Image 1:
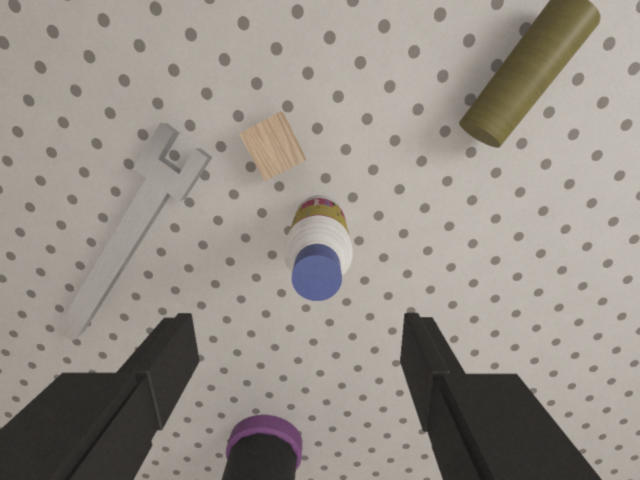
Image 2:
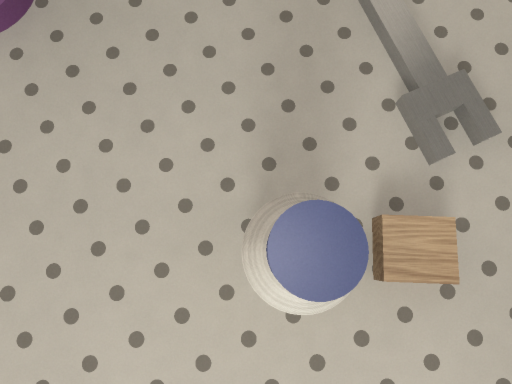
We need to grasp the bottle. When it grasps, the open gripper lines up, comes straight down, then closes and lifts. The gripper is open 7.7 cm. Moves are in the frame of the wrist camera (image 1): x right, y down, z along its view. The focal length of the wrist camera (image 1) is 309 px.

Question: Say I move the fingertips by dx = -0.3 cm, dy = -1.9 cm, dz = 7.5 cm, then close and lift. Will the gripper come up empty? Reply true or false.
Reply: false

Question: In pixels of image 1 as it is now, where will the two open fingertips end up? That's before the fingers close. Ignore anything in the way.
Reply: (239, 268) and (364, 268)

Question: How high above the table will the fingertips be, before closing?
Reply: 10.3 cm

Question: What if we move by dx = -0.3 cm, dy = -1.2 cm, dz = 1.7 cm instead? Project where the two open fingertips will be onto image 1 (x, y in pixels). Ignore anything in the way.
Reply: (205, 297) and (384, 296)

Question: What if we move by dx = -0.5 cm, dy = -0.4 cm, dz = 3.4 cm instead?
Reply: (214, 307) and (373, 307)
